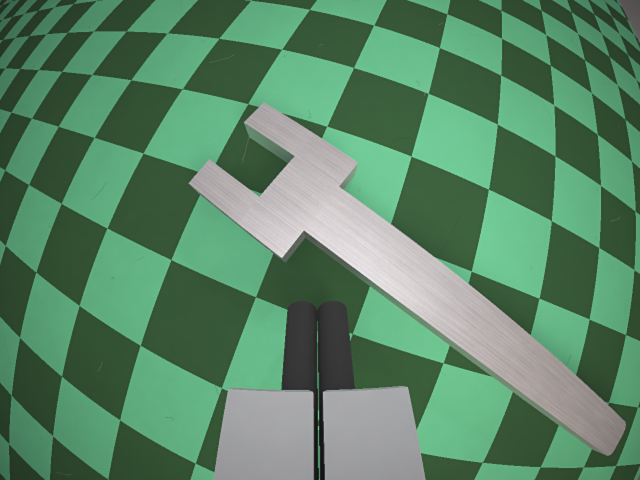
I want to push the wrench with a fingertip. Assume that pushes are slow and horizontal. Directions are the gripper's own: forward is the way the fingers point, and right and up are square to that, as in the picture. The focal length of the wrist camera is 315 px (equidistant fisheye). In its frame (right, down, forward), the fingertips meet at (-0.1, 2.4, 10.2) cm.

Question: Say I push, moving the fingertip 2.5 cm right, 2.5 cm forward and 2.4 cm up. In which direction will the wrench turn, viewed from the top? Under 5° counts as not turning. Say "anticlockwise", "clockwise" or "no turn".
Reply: clockwise
